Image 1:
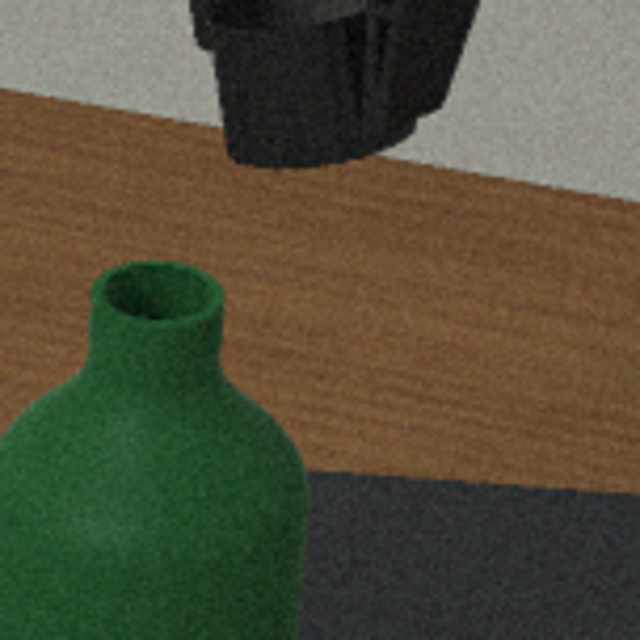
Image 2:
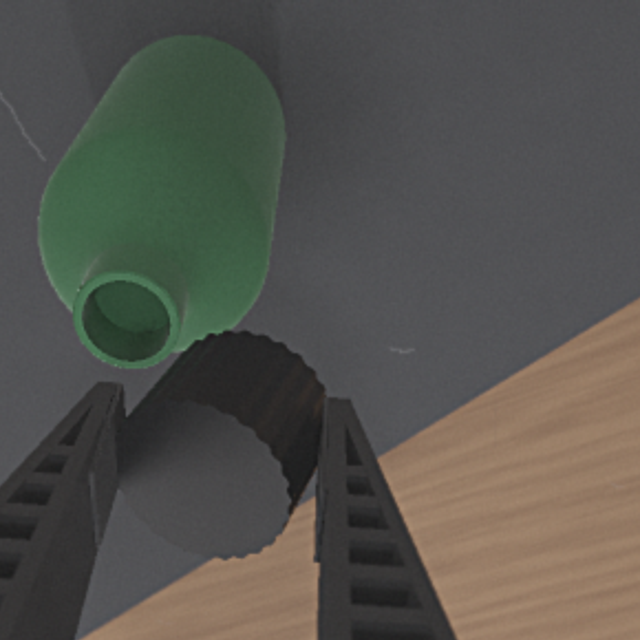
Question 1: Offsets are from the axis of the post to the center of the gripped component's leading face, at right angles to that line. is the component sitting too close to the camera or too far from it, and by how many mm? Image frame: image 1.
too close to the camera, 15.2 mm

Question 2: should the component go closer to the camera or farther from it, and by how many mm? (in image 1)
farther from the camera, 15.2 mm

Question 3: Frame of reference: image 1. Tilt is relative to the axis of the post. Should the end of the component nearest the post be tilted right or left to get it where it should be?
left

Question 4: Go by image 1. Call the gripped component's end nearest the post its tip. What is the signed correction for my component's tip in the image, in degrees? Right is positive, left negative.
-12°

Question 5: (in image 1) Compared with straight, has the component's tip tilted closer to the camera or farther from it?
Closer to the camera.

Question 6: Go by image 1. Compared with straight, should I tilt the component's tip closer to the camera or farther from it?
Farther from the camera.

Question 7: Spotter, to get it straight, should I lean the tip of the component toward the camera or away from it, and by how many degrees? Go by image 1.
Away from the camera, 11°

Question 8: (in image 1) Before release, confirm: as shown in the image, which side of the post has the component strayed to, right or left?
Right

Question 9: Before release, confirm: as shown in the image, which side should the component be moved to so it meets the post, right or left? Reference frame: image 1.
Left

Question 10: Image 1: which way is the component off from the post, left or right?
right
